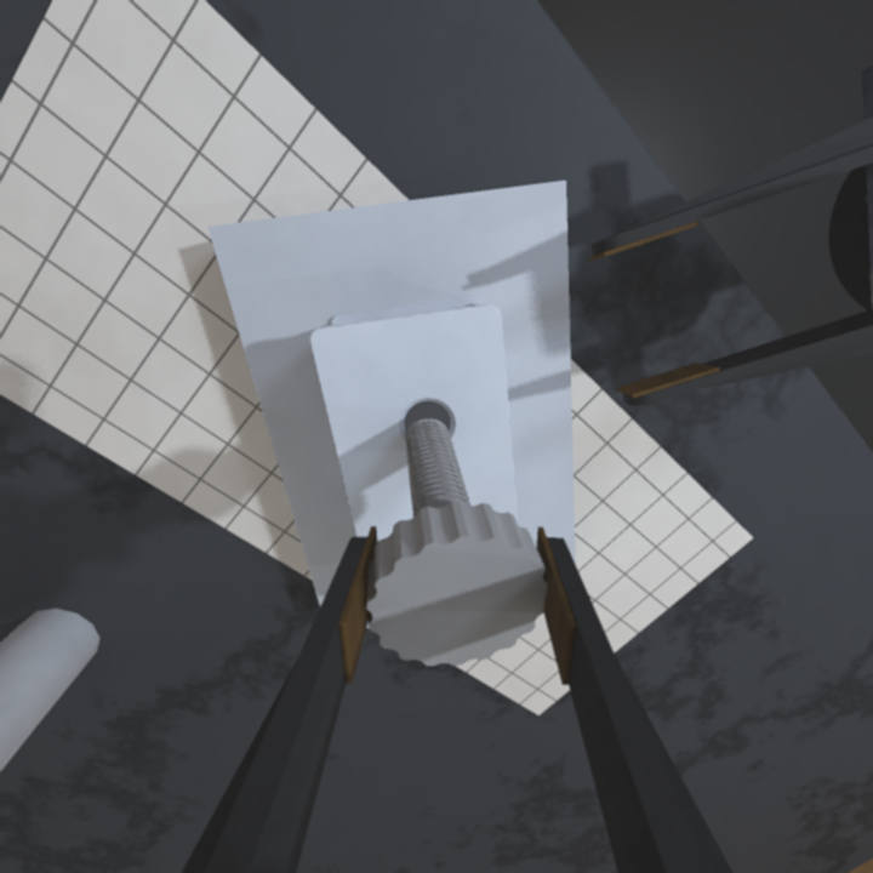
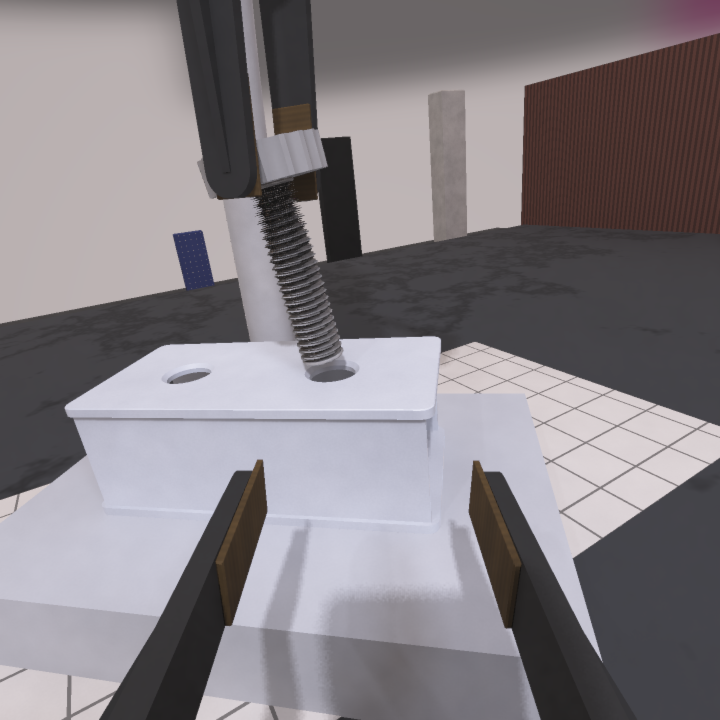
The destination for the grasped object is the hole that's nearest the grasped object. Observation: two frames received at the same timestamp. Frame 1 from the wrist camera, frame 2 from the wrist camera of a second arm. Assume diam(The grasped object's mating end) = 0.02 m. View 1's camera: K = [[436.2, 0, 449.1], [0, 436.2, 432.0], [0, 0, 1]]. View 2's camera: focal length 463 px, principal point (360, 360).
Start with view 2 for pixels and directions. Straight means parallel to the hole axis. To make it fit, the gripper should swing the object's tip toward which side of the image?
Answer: Left

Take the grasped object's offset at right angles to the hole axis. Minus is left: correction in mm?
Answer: 3.1 mm

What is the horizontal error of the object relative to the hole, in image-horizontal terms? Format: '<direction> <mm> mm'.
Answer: left 3.1 mm

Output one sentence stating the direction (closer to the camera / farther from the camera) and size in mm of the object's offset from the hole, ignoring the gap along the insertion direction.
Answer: The object is 1.9 mm farther from the camera.

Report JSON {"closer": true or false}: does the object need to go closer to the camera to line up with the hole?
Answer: {"closer": true}
